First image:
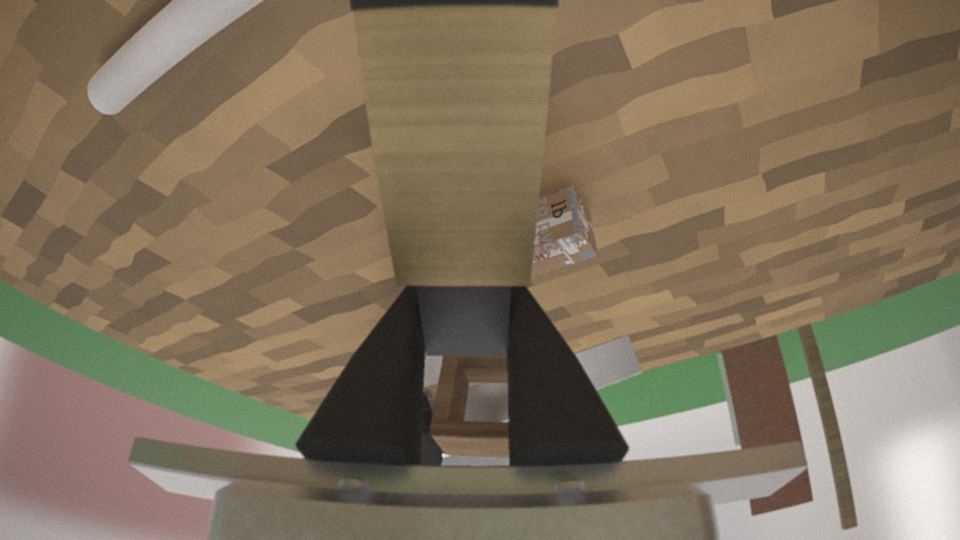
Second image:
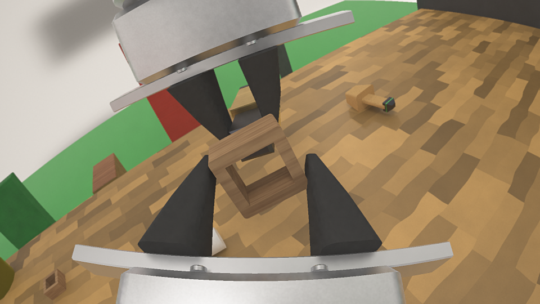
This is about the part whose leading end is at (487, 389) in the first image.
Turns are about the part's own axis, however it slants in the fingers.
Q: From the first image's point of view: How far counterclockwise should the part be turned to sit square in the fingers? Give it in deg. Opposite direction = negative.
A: 26

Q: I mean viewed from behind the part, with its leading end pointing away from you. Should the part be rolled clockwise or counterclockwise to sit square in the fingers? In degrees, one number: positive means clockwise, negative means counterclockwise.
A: 26

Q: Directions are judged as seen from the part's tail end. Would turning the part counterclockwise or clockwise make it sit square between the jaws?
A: Clockwise

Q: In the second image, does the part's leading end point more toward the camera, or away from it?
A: Away
